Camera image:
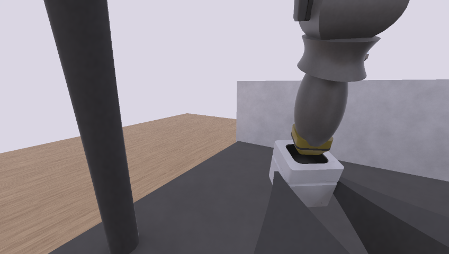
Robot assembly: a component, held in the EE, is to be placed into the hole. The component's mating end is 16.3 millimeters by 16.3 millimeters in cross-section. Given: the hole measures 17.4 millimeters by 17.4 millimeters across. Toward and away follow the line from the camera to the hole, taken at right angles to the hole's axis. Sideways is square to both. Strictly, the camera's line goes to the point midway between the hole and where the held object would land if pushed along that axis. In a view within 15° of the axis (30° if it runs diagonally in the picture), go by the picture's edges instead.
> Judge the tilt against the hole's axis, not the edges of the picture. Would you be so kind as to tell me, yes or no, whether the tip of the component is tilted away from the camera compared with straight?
Yes

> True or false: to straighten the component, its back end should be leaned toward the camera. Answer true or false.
false

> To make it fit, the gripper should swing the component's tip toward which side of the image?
Left

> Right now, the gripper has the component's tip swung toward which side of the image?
Right

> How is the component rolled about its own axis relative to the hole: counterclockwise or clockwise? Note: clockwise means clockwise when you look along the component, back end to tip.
Clockwise

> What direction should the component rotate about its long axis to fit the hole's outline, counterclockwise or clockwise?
Counterclockwise

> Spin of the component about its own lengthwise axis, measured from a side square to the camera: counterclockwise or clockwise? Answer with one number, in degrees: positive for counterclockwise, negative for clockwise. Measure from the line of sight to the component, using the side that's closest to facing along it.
22

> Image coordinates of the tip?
x=307, y=148

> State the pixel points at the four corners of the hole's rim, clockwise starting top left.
x=284, y=144, x=313, y=143, x=330, y=162, x=297, y=163

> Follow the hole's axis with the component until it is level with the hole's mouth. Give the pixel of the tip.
x=306, y=153

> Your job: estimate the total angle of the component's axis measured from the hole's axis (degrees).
5°
